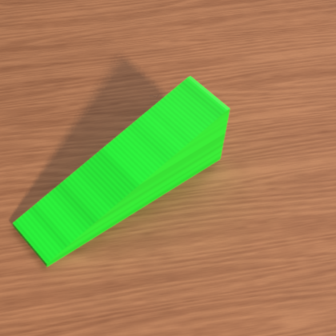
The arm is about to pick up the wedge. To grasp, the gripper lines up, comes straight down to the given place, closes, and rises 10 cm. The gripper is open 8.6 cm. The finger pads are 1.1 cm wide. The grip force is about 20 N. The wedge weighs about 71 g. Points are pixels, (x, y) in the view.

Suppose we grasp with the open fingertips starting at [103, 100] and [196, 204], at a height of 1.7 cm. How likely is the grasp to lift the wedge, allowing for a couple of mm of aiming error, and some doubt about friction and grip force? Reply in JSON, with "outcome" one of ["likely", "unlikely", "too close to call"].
{"outcome": "likely"}
